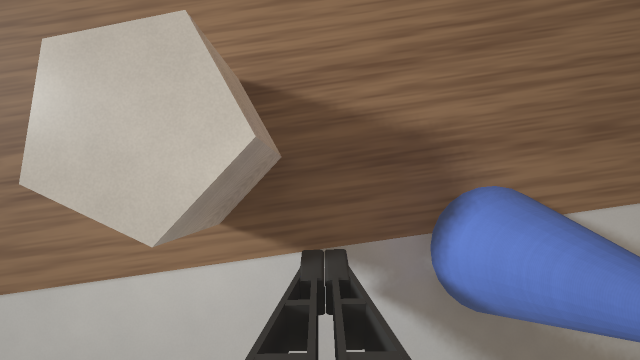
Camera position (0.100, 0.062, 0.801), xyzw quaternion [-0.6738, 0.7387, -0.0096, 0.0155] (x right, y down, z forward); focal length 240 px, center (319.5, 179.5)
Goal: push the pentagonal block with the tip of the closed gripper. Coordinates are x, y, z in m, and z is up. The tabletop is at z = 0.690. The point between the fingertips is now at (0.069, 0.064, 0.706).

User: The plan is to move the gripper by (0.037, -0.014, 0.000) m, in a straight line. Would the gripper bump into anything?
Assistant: No.
